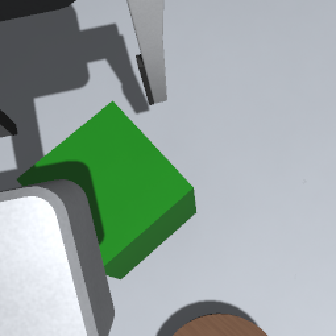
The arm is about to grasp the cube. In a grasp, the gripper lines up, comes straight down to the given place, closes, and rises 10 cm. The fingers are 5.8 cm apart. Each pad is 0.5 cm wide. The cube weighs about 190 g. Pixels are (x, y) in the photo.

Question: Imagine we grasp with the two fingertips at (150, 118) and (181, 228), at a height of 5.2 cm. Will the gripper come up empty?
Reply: Yes
